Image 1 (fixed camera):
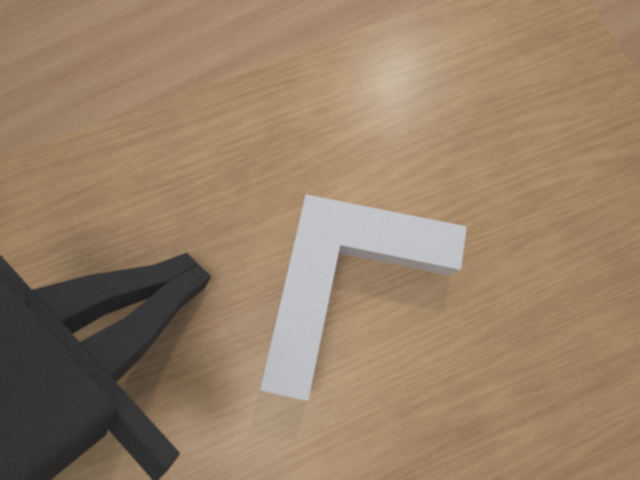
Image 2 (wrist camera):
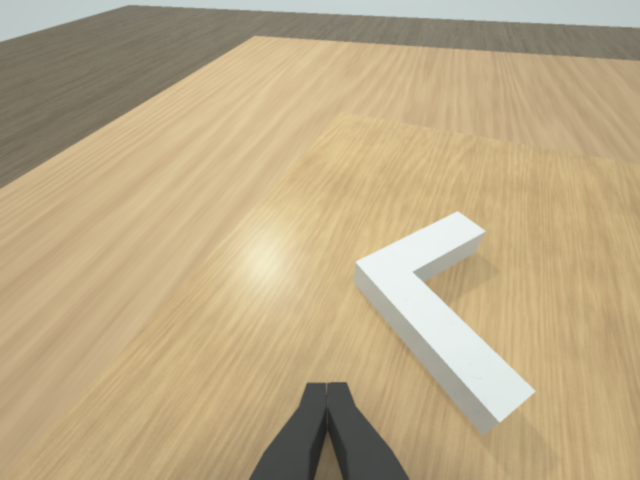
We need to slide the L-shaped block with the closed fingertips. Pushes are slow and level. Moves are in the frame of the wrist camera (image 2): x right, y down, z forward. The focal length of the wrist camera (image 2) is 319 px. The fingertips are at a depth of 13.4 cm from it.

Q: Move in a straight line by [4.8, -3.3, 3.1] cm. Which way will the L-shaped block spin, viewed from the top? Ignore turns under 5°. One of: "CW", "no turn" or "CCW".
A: no turn
